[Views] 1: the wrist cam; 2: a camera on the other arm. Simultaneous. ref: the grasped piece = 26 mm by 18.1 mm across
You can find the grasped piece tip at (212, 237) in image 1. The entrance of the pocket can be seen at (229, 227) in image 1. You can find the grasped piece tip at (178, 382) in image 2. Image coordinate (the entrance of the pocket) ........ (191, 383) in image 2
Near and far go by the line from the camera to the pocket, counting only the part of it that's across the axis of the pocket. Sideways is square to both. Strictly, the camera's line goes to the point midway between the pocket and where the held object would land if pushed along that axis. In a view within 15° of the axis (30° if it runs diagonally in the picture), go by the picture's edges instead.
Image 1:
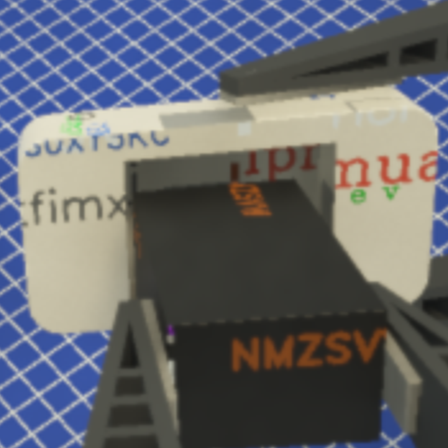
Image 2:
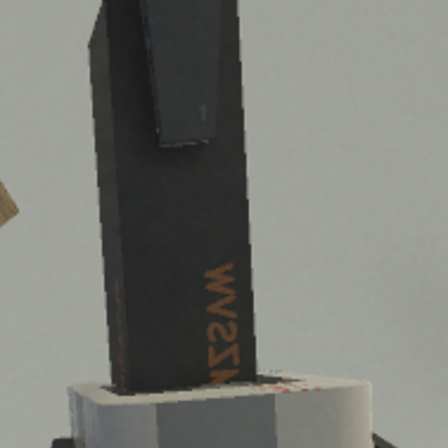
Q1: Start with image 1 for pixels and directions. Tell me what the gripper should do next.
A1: Shift the grasped piece 3.1 mm to the right. Then push it straight in.
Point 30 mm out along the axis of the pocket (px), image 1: (262, 296)
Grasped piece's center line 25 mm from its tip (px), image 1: (237, 294)
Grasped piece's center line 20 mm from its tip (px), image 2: (170, 251)
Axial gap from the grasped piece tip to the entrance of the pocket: 0.2 mm
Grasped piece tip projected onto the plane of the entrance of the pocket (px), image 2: (178, 383)
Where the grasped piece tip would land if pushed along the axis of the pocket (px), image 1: (212, 237)
